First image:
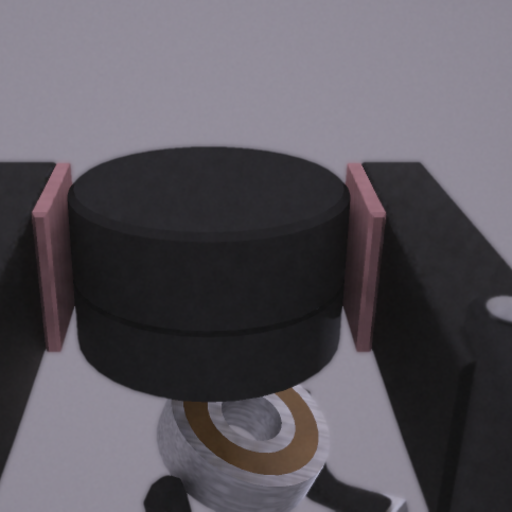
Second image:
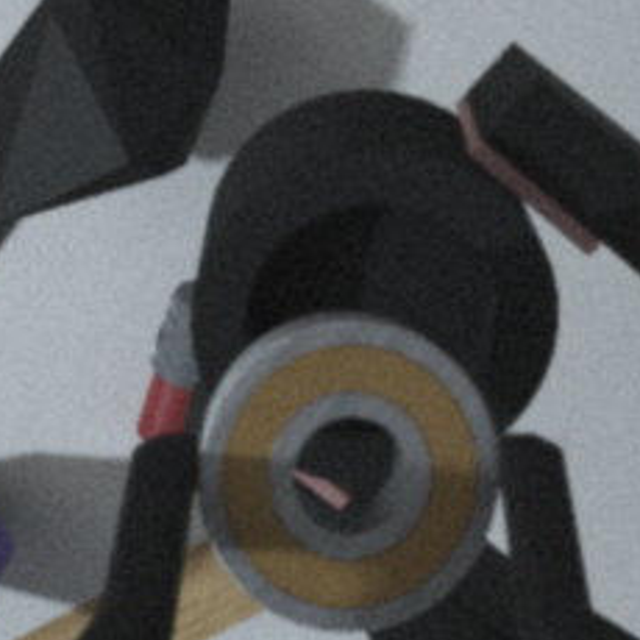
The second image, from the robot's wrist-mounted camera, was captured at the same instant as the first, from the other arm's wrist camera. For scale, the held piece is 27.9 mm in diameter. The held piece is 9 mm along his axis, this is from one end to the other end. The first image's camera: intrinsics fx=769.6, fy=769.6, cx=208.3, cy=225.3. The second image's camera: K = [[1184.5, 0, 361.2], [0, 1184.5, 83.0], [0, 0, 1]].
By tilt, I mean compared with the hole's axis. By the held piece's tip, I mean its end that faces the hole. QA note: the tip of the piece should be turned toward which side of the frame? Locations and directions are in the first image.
Left
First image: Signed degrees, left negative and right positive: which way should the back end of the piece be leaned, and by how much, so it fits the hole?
+19°
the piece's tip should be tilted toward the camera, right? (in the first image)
no
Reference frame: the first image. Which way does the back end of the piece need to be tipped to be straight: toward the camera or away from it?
The back end needs to be tipped toward the camera.
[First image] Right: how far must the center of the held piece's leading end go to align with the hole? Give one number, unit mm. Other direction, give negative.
-7.1
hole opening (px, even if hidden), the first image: [208, 327]
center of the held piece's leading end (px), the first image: [251, 414]
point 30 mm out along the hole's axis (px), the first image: [208, 480]
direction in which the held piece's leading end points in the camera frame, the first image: [0.31, -0.80, -0.52]
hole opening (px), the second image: [376, 324]
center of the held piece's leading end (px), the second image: [342, 454]
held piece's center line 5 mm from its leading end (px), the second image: [347, 466]
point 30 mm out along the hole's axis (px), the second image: [397, 488]
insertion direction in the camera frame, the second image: [-0.05, -0.27, 0.96]
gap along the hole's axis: 16.2 mm
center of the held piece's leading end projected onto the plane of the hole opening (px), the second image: [337, 371]
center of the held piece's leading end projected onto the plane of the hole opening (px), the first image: [253, 328]
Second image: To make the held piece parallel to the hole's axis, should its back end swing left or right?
left
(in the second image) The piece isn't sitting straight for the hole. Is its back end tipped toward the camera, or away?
Toward
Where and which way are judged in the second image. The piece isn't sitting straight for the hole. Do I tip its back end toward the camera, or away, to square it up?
Away
